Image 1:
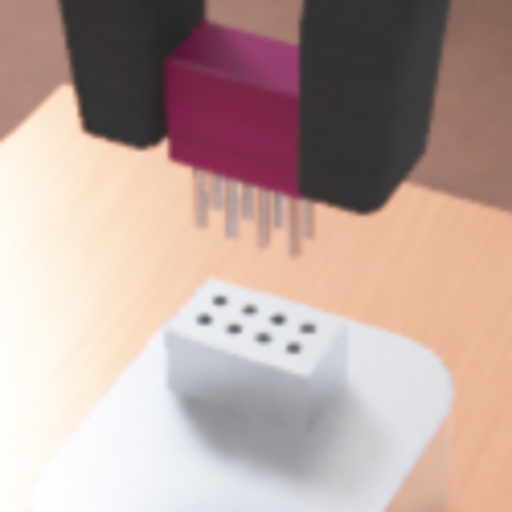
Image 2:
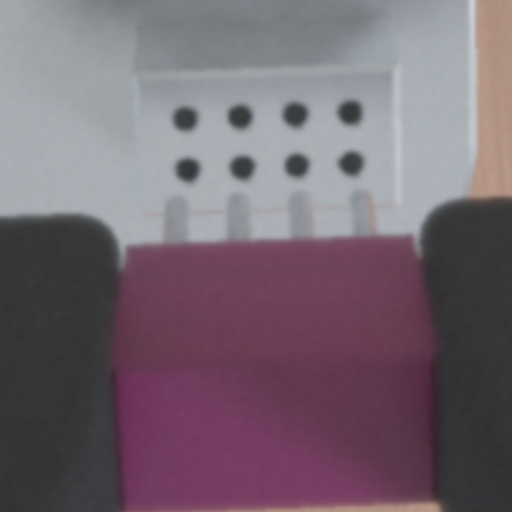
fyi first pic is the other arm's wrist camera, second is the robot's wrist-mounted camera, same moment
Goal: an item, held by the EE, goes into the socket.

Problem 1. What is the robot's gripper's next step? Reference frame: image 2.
It's lined up and straight, so slide it straight in.

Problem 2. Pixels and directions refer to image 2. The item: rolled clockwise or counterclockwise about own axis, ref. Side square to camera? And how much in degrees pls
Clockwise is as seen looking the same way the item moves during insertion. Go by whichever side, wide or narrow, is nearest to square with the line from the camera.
0°

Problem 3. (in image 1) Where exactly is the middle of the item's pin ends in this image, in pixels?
[255, 230]

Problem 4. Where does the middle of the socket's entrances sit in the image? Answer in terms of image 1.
[256, 323]

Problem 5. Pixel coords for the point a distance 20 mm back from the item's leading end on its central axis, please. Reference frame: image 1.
[253, 69]

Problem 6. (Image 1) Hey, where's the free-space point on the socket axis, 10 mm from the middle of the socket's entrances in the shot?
[255, 249]

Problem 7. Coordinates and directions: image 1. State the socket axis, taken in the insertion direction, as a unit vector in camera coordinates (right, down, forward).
[-0.01, 0.77, 0.64]

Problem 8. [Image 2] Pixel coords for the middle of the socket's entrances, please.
[268, 143]

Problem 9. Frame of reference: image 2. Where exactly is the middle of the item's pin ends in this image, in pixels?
[270, 230]

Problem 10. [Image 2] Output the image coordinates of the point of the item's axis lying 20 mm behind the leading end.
[275, 421]

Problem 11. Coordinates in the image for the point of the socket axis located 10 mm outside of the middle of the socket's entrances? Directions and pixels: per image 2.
[271, 211]

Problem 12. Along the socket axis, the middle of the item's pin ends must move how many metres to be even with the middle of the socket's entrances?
0.0125 m

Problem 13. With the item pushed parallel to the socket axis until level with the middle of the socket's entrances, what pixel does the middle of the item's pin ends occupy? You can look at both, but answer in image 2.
[267, 142]

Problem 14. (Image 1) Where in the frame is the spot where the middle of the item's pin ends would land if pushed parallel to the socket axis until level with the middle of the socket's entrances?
[256, 323]
